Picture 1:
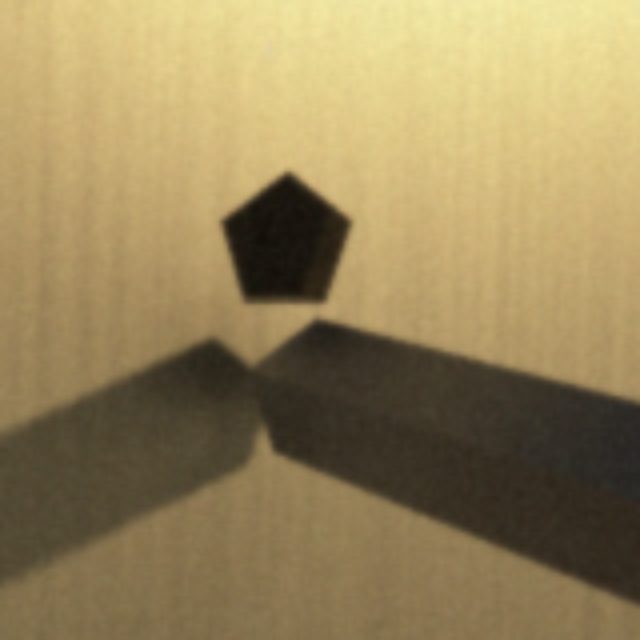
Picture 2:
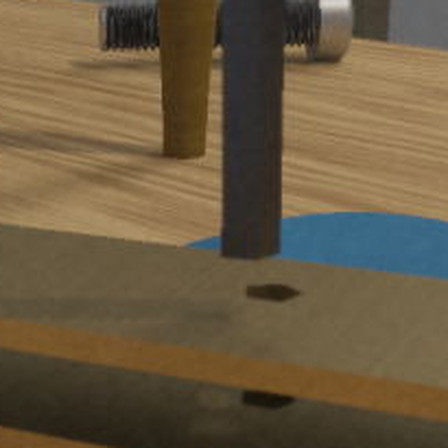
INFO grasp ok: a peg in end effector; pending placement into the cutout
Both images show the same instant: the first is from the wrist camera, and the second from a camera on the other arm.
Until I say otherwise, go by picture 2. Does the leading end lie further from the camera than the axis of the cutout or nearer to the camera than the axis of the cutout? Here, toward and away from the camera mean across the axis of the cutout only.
Nearer
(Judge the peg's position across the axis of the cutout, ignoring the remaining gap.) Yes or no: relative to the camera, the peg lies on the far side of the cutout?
No
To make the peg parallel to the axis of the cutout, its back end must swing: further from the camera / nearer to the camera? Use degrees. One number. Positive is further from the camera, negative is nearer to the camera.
-3
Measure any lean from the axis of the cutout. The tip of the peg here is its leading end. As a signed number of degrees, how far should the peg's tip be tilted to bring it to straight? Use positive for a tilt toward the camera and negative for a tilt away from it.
-3°
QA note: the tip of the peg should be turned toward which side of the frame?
Left
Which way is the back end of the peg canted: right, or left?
It's canted left.
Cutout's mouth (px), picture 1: x=286, y=243
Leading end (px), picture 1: x=315, y=391
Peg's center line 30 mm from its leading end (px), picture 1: x=552, y=472
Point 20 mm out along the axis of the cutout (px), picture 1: x=438, y=285
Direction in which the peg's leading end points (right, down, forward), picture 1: [-0.21, 0.01, 0.98]
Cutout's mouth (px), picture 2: x=271, y=292
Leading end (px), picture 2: x=248, y=253
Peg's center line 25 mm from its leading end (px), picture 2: x=250, y=31
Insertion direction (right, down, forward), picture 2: [0.02, 0.92, 0.40]
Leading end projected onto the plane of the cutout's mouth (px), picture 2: x=246, y=307
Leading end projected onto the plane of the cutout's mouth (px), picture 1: x=269, y=373
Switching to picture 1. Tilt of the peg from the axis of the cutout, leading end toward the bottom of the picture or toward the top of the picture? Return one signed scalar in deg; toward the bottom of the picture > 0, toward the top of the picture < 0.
+1
